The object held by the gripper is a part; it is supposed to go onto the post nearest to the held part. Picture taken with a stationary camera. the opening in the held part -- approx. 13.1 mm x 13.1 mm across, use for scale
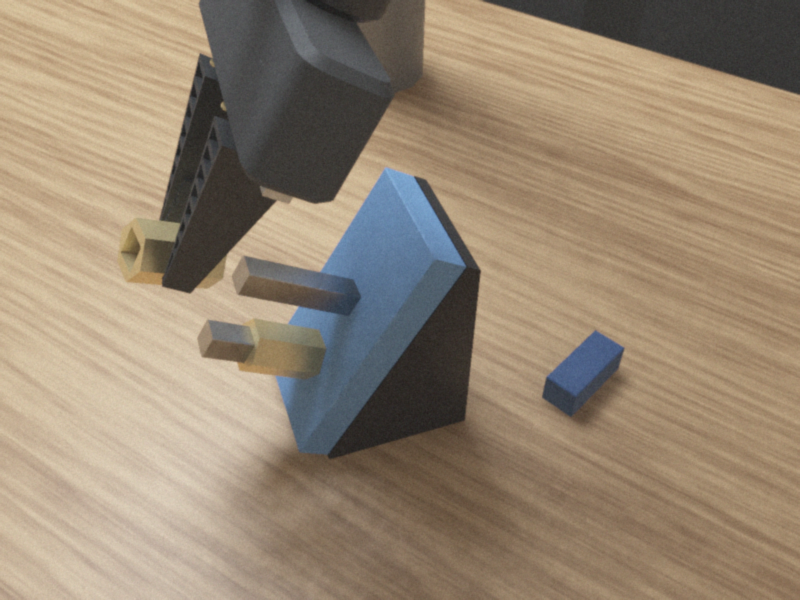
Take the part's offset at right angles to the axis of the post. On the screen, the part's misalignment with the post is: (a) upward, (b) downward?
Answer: (a) upward
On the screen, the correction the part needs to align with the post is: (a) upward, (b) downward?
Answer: (b) downward
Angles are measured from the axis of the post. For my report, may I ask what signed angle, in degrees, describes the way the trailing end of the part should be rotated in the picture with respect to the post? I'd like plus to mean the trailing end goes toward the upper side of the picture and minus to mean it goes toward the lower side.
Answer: +5.1°
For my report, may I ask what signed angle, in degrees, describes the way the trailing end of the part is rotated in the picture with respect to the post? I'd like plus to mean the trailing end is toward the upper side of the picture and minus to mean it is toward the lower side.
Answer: -5.1°
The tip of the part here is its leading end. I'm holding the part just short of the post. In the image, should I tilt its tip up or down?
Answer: Down
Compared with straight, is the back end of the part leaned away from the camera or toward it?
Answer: Toward the camera
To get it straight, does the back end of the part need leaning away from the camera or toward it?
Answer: Away from the camera
